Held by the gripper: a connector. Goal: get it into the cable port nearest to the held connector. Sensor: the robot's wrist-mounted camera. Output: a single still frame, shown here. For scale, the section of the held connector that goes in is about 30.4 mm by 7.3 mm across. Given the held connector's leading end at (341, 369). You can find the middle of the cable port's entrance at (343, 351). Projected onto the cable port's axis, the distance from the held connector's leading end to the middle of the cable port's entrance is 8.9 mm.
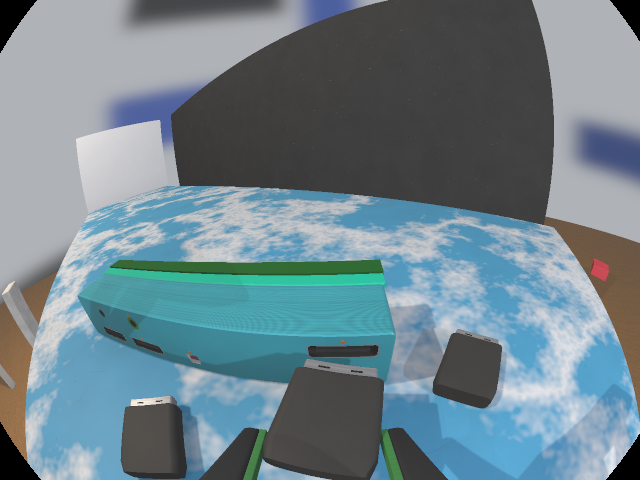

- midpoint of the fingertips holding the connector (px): (323, 436)
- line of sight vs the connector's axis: 52.1°
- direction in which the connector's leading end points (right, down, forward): [0.22, -0.32, 0.92]
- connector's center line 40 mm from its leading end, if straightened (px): (338, 459)
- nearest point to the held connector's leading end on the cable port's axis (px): (342, 367)
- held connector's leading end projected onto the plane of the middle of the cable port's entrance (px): (341, 353)
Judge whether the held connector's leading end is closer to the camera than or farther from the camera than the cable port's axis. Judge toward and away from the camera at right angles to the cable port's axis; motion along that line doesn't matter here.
farther
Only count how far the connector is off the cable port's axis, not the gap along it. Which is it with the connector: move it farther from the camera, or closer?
Move it closer to the camera, 1 mm.
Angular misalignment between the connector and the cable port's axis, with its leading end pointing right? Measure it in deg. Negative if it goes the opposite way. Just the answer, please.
+8.3
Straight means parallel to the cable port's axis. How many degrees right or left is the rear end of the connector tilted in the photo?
8.3° left.
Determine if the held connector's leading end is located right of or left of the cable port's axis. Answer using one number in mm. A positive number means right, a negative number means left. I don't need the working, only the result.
-1
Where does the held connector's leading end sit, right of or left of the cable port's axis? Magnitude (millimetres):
left, 1 mm
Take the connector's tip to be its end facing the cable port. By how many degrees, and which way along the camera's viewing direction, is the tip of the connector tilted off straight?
3.8° away from the camera
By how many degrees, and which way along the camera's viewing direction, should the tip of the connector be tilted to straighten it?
3.8° toward the camera
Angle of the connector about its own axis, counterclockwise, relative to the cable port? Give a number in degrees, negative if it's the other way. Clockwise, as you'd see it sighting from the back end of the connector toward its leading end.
-3.8
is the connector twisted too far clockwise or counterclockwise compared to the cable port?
clockwise
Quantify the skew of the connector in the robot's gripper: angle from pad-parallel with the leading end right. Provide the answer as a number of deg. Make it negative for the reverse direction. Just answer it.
+12.4
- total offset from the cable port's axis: 1 mm
